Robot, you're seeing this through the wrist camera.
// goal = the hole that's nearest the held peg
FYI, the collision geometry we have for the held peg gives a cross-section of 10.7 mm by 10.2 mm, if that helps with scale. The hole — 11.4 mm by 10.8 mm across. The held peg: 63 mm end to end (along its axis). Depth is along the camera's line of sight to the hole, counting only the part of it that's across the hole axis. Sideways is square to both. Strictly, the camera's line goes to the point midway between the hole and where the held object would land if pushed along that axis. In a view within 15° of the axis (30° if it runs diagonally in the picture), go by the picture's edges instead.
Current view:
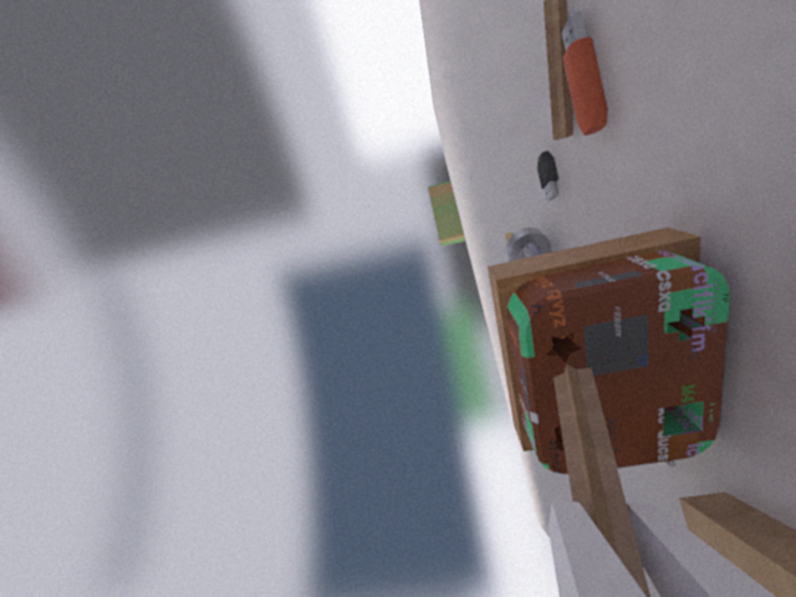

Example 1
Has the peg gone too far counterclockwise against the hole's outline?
No
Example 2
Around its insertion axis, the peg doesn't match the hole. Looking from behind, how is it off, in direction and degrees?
Clockwise by 14.6°
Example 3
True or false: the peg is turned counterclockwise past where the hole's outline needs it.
False
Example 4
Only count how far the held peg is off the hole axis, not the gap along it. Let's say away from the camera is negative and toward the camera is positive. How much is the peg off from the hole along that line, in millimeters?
-3.0 mm
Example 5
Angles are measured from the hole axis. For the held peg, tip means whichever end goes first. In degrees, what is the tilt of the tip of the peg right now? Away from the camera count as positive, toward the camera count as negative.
-7.0°
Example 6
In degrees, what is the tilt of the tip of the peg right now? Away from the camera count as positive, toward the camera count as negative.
-7.0°
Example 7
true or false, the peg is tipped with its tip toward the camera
true
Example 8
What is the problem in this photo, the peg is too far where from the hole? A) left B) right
A
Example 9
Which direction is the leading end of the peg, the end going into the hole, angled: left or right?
right
